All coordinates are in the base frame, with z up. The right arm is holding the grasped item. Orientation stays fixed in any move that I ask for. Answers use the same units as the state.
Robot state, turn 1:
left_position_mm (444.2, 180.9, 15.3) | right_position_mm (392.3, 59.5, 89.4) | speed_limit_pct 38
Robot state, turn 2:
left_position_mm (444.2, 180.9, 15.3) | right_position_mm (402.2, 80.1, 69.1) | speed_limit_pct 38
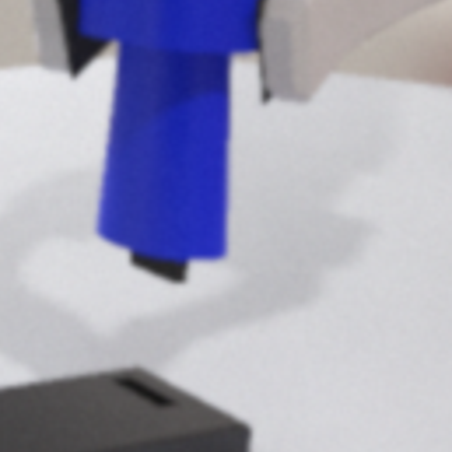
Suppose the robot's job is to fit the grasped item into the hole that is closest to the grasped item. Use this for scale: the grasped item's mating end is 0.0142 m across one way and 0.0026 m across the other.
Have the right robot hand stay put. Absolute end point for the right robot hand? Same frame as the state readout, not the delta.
(402.2, 80.1, 69.1)

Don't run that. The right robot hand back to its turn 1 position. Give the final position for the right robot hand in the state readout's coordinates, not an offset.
(392.3, 59.5, 89.4)
